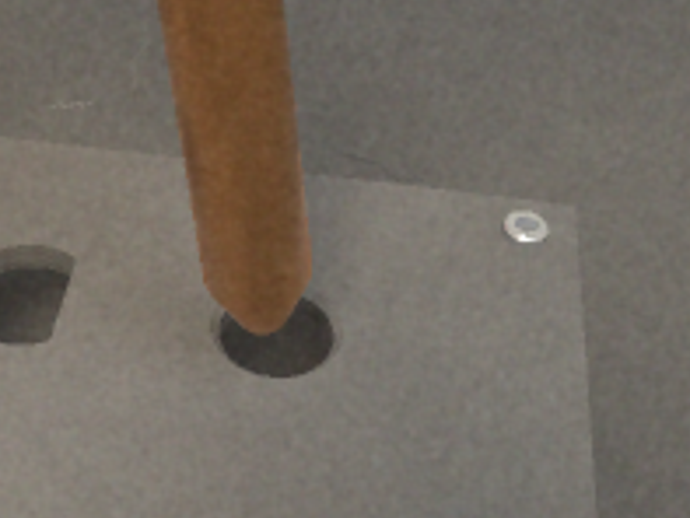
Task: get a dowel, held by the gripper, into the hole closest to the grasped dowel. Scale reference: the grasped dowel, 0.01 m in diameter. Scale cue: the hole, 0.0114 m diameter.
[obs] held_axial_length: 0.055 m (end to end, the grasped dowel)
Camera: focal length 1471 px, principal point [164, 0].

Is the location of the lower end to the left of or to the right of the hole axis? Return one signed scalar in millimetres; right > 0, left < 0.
-1.3

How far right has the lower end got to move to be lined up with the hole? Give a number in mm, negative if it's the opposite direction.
1.3

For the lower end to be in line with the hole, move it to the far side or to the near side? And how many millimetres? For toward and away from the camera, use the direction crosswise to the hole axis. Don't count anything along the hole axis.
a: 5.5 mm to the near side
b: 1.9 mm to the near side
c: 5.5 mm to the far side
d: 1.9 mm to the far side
c

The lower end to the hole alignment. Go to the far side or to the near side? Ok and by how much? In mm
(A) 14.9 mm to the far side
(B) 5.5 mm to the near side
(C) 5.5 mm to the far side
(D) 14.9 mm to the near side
C
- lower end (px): [263, 315]
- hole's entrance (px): [276, 327]
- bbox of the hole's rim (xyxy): [219, 285, 334, 371]
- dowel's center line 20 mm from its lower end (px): [241, 153]
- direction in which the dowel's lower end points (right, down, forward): [0.13, 0.81, 0.57]
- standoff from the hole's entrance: 7.3 mm
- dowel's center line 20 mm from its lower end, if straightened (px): [272, 151]
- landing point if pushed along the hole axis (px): [260, 368]
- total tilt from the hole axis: 8 deg
